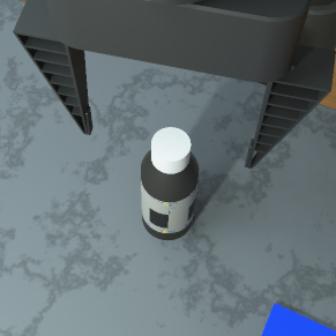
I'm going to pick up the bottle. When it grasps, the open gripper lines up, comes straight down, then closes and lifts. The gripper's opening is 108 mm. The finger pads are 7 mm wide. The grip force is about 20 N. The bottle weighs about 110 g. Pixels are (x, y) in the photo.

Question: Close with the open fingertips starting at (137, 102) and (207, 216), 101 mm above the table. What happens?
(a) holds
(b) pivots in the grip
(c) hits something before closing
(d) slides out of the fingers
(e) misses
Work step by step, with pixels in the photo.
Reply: Way in: clear.
The fingers overlap it by 22 mm from their tips.
Width at the pads: 28 mm
Once gripped, the pads press on it about 15° from head-on.
Weight: about 110 g
Center of mass: (168, 188), 1 mm horizontally from the middle of where it's gripped
The pads can hold that.
Answer: a
